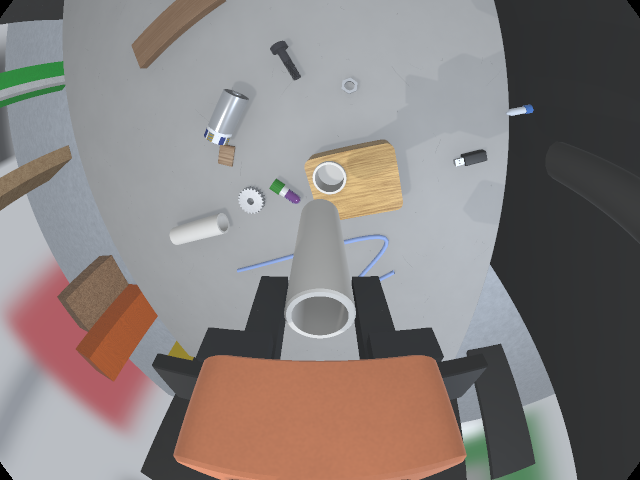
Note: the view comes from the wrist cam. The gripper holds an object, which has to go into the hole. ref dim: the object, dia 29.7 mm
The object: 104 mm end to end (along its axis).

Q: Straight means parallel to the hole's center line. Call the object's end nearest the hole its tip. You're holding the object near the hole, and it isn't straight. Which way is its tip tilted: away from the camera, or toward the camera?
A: away

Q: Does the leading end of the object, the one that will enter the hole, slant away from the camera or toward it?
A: away

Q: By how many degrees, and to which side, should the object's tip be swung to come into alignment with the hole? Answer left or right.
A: 6.5 degrees, right

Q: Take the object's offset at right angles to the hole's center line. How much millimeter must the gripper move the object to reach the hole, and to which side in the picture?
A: 2.8 mm to the left

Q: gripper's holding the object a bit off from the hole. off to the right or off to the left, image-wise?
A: to the right

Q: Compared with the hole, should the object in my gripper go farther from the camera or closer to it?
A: It should go closer to the camera.
